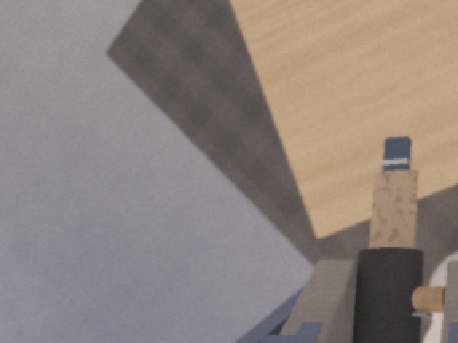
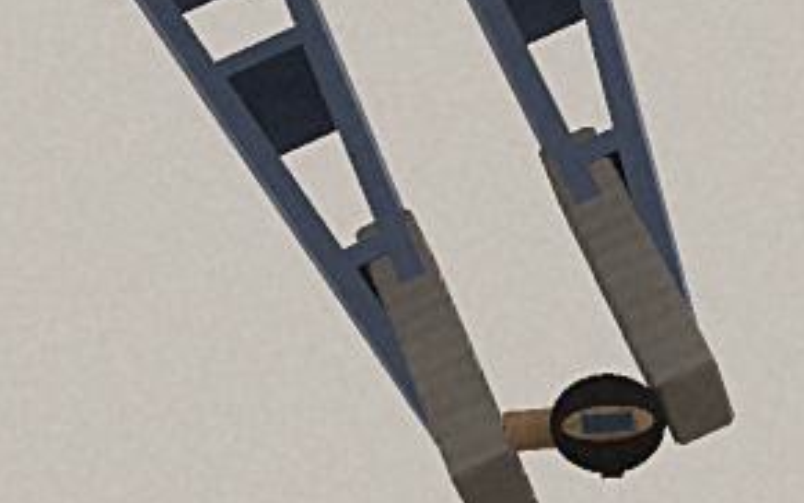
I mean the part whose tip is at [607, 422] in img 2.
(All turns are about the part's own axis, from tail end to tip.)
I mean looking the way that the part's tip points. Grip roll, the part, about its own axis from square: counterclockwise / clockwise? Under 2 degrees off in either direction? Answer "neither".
Counterclockwise
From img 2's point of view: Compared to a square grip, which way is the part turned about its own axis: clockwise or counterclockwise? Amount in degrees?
Clockwise, 19 degrees
